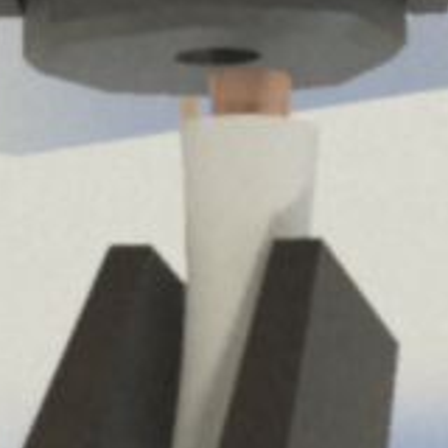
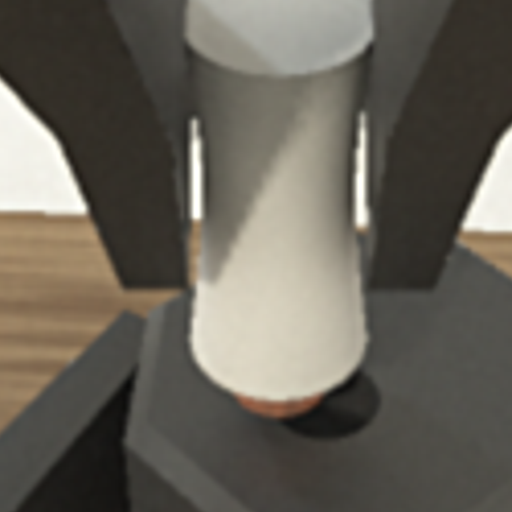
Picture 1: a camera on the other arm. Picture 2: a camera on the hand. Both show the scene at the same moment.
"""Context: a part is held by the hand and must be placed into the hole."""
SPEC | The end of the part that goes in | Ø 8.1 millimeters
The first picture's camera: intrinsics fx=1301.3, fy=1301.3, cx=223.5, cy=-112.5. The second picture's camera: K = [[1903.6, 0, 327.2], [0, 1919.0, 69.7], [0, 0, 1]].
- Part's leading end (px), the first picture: (250, 75)
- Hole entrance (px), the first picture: (218, 57)
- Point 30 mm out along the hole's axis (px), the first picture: (223, 365)
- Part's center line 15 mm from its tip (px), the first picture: (248, 227)
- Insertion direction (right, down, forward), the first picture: [-0.02, -0.94, 0.33]
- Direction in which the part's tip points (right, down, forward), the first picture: [0.02, -0.94, 0.34]
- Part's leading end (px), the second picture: (278, 381)
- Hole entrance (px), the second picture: (325, 399)
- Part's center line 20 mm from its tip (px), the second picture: (278, 195)
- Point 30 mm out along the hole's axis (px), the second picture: (323, 107)
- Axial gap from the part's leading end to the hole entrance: 2.4 mm
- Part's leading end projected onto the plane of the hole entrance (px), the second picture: (279, 403)
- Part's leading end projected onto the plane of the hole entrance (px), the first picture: (249, 52)
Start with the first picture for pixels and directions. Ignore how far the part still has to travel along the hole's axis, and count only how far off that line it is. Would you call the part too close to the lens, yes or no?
Yes
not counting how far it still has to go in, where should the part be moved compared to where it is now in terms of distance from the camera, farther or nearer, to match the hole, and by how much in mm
farther, 2.2 mm
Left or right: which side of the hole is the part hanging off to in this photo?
right
